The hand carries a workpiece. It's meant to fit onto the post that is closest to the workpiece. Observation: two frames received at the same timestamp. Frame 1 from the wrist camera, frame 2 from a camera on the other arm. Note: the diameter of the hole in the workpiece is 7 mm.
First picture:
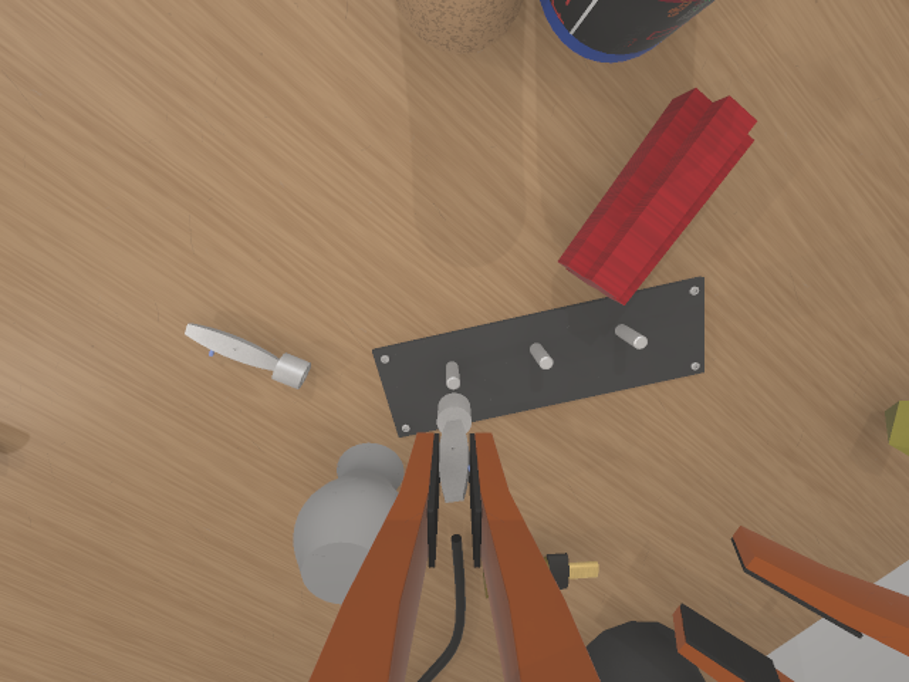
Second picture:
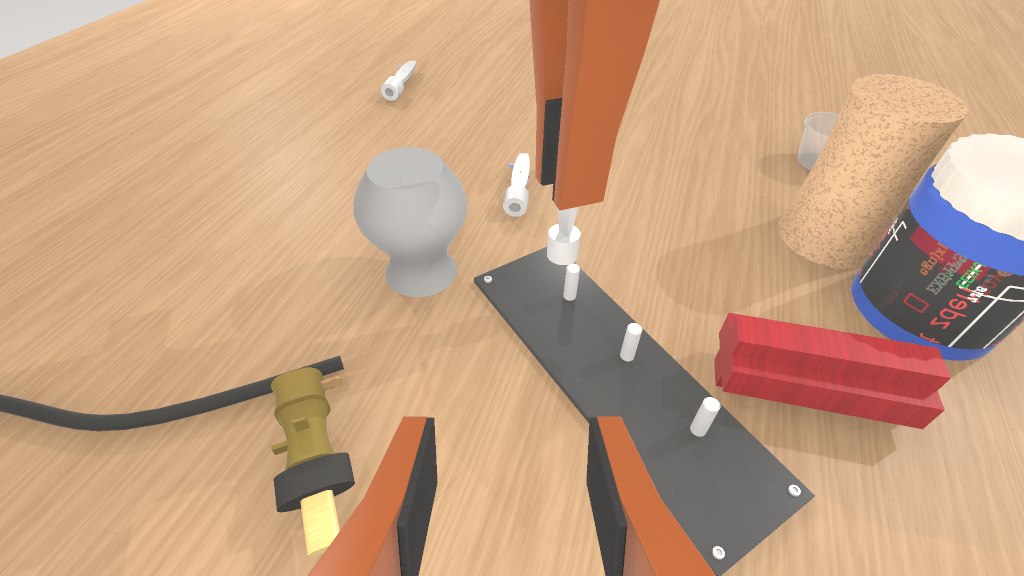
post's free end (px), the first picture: (453, 384)
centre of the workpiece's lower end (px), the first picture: (454, 407)
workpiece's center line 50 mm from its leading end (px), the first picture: (454, 481)
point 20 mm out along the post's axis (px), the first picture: (455, 404)
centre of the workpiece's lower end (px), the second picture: (562, 255)
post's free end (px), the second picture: (573, 267)
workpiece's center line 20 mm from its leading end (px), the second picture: (565, 220)
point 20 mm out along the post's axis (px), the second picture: (577, 235)
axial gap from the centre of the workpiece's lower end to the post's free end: 9.9 mm
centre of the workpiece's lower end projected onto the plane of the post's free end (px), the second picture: (560, 270)
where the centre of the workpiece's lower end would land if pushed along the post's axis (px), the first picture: (453, 397)
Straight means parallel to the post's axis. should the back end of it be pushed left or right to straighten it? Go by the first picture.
right
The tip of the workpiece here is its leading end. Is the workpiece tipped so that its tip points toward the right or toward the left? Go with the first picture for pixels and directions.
Its tip points toward the right.
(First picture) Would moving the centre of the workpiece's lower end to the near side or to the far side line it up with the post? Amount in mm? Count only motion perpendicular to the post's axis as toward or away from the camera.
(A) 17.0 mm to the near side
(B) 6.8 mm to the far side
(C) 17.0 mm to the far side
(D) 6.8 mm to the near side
D
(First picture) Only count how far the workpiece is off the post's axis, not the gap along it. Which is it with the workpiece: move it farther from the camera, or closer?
Move it closer to the camera, 6.8 mm.
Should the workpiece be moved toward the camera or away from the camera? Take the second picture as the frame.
away from the camera
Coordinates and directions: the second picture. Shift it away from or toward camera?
Away
